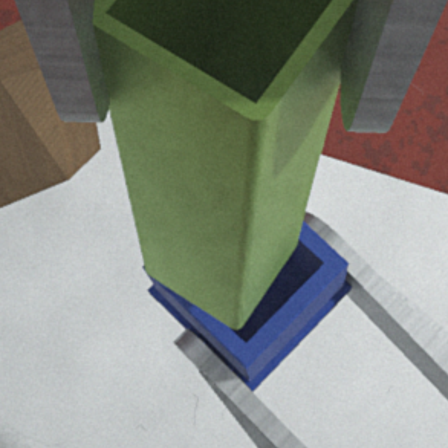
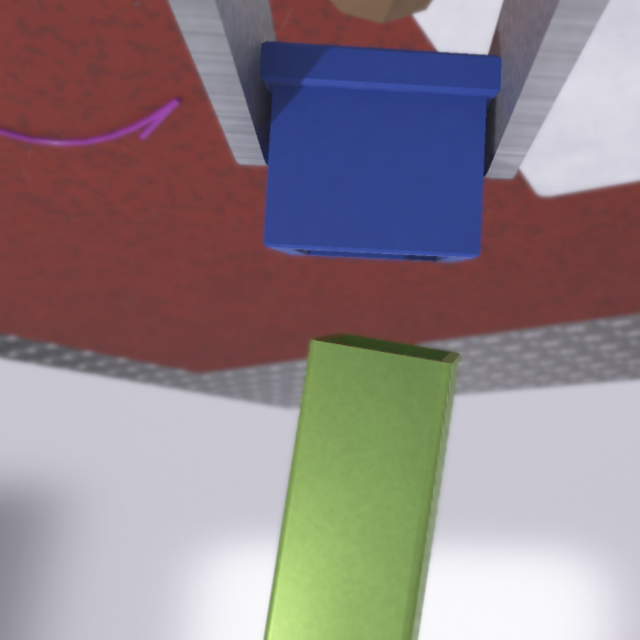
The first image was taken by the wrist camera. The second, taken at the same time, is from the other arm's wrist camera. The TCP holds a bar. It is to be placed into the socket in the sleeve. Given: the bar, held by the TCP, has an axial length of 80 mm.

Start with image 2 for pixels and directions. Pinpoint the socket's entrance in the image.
[372, 255]
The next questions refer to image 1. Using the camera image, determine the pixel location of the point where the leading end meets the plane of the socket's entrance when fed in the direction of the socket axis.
[226, 272]
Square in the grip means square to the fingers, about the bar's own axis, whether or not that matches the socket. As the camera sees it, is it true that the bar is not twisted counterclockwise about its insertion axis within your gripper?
Yes
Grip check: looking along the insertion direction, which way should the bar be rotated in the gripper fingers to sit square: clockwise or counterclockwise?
Counterclockwise
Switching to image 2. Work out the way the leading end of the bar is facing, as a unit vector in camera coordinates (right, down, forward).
[0.15, -0.99, 0.06]
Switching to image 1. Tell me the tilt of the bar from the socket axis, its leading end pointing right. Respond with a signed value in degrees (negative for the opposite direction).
-4
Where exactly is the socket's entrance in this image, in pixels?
[245, 264]
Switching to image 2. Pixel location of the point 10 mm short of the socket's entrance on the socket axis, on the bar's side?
[368, 323]
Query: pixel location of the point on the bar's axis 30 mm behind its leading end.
[359, 549]
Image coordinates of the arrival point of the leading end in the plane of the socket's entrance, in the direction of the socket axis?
[395, 257]
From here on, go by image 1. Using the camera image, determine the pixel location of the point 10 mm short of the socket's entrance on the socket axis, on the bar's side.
[243, 251]
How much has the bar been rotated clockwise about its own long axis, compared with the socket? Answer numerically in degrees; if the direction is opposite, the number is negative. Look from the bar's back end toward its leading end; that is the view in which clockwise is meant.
-11
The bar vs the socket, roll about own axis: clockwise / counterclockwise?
Counterclockwise
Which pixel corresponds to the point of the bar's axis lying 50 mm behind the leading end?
[225, 129]
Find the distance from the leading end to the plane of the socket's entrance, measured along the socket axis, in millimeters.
13.4 mm
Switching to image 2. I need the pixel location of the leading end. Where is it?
[391, 346]
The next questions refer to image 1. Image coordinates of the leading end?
[221, 254]
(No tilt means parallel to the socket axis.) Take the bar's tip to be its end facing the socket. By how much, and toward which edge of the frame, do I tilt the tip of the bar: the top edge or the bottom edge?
4° toward the top edge
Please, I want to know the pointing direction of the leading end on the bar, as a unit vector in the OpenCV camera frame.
[-0.05, 0.35, 0.94]
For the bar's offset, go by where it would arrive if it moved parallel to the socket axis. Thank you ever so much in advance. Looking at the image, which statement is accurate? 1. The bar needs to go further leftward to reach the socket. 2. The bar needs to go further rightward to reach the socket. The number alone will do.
2
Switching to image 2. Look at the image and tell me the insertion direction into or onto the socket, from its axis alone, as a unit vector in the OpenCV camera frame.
[0.05, -1.00, 0.06]
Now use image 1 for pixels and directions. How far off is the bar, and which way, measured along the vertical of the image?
1.4 mm toward the bottom
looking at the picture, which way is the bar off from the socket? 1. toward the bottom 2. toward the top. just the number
1
